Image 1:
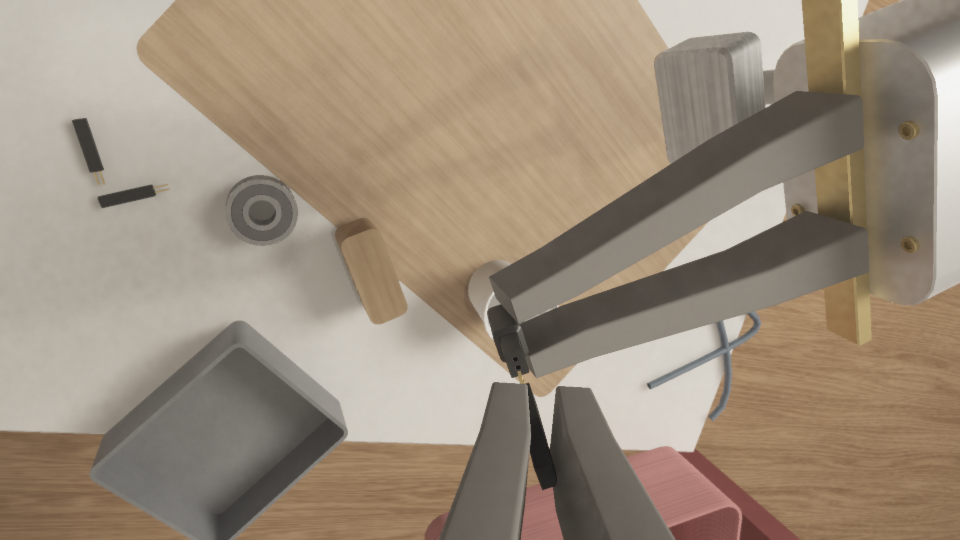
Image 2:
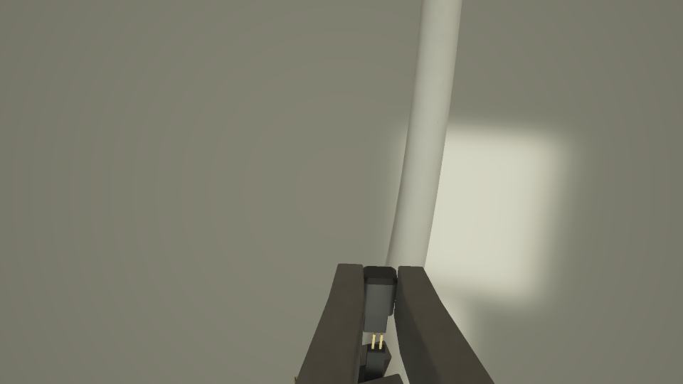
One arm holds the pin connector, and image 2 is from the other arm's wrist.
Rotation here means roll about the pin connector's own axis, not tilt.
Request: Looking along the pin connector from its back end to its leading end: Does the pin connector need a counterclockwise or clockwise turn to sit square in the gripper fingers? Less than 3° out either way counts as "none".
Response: clockwise
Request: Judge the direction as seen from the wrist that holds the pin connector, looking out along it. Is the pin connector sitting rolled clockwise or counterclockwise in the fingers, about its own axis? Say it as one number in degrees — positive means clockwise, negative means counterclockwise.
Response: -21
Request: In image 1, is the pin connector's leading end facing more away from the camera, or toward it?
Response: away
